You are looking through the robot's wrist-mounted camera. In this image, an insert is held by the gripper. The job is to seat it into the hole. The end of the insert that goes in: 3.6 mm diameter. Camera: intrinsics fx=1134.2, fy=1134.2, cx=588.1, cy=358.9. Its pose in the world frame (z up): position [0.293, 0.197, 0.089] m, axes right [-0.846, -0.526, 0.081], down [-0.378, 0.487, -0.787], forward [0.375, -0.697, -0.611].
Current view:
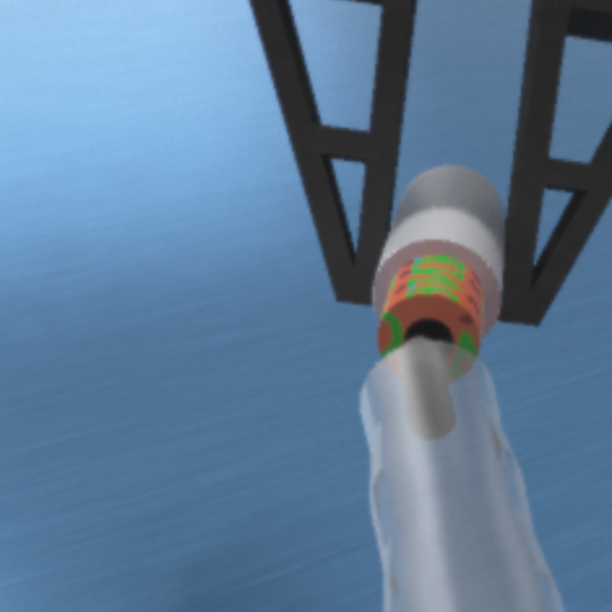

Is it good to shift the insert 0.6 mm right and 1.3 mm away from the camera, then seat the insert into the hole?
No. That move goes the wrong way. Swing the insert's back end 11° left, pivoting on its tip. Shift the insert 0.6 mm right and 1.3 mm towards the camera. Then push it straight in.
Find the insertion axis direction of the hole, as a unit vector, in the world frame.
[0.54, -0.82, -0.19]
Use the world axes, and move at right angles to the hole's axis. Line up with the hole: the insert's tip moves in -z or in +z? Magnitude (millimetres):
+z, 1.2 mm
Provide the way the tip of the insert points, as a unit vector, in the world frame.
[0.69, -0.71, -0.17]
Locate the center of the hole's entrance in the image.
[428, 340]
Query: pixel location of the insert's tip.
[419, 355]
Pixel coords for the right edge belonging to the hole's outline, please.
[452, 345]
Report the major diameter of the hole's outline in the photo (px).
49 px
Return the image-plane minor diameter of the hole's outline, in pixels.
43 px
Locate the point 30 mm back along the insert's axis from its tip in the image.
[465, 580]
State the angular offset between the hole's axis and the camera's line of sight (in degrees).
27°
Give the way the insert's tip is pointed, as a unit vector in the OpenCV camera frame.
[-0.22, -0.47, 0.86]
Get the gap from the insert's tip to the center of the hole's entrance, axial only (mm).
0.5 mm
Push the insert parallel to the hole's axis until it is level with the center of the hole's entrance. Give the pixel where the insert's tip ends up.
[419, 352]
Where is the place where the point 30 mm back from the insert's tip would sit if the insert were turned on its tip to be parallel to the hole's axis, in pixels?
[373, 578]
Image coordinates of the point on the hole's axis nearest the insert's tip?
[428, 343]
